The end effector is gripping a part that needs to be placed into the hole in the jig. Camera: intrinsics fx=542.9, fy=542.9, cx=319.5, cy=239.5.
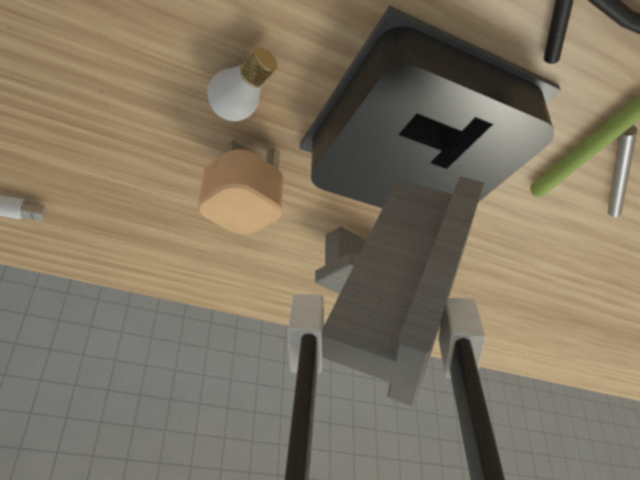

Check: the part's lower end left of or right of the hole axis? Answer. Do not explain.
left

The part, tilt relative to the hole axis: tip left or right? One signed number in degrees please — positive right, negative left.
18

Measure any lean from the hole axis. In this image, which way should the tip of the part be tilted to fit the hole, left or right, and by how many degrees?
Left, 18 degrees

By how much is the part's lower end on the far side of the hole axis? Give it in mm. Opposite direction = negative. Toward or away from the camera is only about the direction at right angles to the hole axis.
-4

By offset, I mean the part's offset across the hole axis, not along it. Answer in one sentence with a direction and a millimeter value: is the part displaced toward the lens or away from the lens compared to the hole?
It is displaced 4 mm toward the lens.

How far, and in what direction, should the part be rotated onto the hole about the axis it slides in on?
27 degrees clockwise

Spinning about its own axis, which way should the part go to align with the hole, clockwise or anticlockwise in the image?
It should go clockwise.

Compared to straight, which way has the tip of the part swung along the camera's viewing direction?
Away from the camera

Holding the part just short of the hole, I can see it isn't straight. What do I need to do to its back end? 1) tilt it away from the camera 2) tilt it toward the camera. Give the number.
1

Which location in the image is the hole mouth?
(438, 136)

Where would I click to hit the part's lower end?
(434, 202)

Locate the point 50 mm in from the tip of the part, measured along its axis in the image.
(398, 292)

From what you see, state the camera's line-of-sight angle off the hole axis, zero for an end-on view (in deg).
47°

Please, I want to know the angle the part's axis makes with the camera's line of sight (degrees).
41°

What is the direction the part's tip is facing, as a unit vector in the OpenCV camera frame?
[0.39, -0.66, 0.64]

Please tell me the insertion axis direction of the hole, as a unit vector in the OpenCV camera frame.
[0.02, -0.84, 0.54]

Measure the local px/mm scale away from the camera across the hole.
1.5

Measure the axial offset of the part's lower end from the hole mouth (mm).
39 mm

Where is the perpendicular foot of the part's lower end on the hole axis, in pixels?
(448, 206)

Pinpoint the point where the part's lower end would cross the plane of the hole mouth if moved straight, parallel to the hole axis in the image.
(426, 131)

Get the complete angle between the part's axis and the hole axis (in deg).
24°
